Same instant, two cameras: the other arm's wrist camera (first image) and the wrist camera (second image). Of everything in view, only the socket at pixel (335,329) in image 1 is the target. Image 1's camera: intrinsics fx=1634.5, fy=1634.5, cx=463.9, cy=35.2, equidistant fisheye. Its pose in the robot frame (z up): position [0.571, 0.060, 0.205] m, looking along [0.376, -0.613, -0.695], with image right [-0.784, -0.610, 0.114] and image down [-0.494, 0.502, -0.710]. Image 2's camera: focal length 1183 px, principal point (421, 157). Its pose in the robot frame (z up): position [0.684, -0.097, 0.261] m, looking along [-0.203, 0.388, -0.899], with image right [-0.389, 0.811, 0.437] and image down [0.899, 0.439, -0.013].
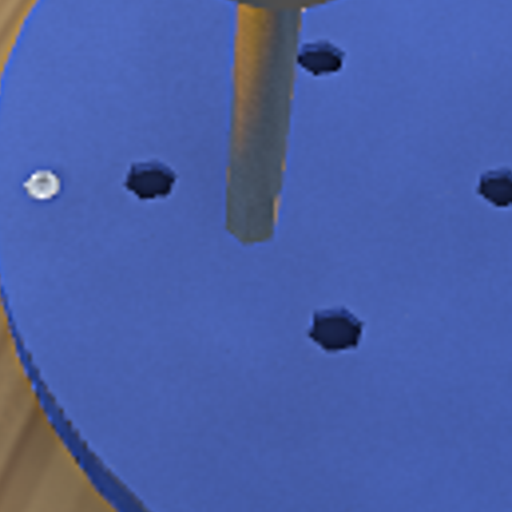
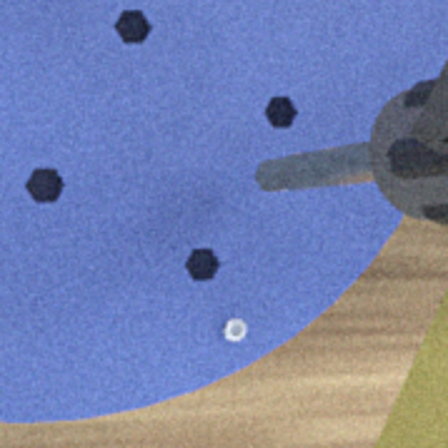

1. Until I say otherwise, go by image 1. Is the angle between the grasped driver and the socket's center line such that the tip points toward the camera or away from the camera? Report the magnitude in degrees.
Away, 8 deg
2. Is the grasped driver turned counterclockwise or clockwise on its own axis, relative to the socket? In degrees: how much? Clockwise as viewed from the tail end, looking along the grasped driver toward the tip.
0 deg
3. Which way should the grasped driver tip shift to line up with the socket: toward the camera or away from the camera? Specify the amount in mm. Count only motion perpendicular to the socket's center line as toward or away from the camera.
Toward, 8.3 mm
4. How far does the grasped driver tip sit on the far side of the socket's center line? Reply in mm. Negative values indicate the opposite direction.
8.3
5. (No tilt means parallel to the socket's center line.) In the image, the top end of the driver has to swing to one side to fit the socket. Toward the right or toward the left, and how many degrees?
Toward the left, 2°
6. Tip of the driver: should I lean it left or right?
Right.
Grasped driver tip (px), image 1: (251, 224)
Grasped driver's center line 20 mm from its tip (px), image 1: (259, 131)
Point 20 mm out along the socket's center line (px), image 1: (345, 227)
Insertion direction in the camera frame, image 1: [-0.11, 0.71, 0.69]
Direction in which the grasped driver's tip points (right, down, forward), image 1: [-0.15, 0.61, 0.78]
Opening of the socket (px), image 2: (281, 112)
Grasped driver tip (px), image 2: (269, 176)
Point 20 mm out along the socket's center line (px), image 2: (317, 106)
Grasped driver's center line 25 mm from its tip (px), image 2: (333, 167)
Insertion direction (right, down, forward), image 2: [-0.44, 0.01, 0.90]
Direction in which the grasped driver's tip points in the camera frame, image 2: [-0.54, 0.08, 0.84]
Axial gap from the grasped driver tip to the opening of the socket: 9.2 mm
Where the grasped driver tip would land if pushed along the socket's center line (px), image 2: (253, 176)
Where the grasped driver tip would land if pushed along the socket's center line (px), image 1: (250, 269)
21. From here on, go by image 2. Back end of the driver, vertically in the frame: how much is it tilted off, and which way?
3°, up
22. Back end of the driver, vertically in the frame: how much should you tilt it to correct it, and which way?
3°, down
